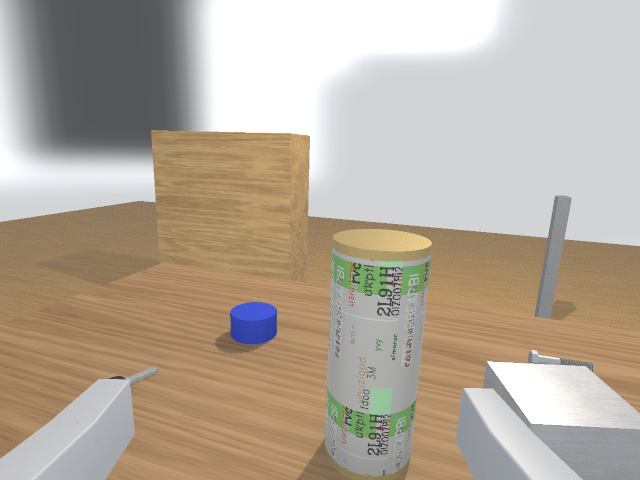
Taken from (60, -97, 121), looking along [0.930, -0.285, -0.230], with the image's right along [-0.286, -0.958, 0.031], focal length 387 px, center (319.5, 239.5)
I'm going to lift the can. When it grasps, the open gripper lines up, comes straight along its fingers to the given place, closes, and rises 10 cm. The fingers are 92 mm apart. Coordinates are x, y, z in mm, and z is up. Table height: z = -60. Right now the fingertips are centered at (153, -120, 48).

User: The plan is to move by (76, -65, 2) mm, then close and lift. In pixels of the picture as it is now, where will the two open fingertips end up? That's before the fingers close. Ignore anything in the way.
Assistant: (297, 289) and (476, 294)

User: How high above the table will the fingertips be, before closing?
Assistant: 110 mm

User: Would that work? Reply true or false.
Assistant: false
